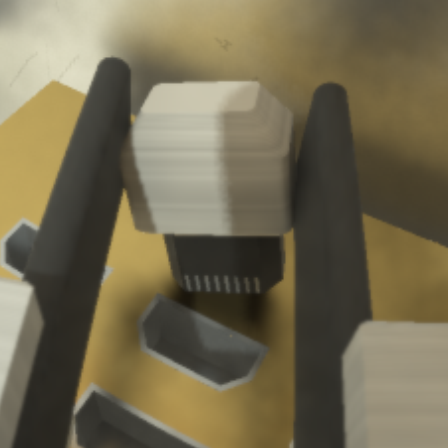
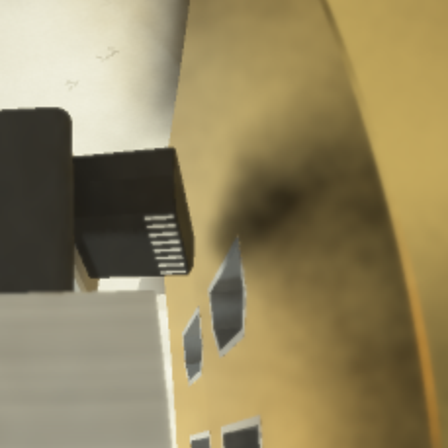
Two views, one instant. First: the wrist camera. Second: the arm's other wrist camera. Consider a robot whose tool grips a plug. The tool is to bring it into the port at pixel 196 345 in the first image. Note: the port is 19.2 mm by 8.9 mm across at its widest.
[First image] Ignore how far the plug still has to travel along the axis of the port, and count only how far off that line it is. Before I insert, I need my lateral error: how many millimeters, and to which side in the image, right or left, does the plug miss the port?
4 mm, right
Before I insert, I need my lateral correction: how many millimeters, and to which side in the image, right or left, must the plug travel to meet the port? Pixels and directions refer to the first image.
4 mm, left
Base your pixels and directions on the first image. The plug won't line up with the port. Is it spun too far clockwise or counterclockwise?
It's spun 19° too far counterclockwise.
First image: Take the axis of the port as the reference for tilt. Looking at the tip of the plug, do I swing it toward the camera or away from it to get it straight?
Away
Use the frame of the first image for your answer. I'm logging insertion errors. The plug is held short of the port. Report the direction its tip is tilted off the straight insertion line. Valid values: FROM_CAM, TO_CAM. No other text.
TO_CAM
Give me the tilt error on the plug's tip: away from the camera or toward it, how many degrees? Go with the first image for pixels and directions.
Toward the camera, 12°
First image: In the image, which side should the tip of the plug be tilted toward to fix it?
Left
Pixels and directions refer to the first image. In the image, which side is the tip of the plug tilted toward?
Right
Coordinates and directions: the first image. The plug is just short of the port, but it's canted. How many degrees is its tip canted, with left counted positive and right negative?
-11°
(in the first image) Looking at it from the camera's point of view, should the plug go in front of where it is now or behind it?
front
